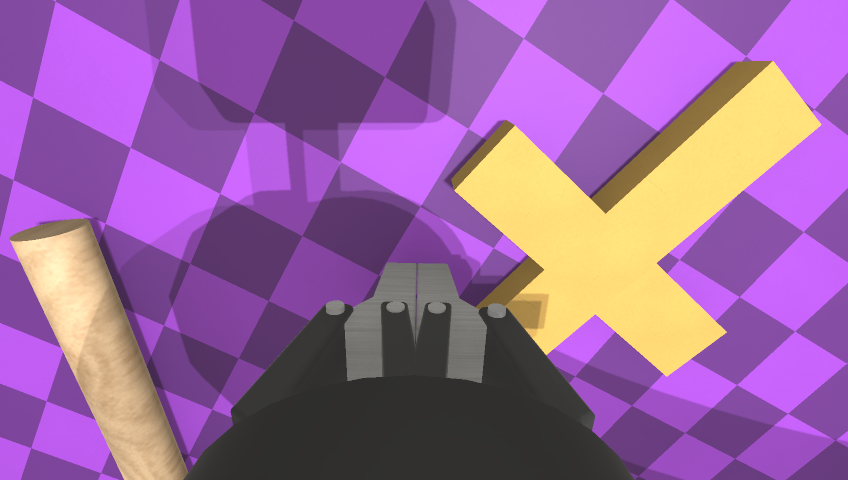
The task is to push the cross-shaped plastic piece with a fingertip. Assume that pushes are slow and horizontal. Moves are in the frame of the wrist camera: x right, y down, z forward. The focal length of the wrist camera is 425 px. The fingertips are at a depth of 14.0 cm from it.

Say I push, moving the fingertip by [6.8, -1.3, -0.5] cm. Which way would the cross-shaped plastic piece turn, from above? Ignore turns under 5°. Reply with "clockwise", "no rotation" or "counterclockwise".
no rotation

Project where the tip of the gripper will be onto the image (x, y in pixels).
[631, 247]

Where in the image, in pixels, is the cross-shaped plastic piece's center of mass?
[592, 257]
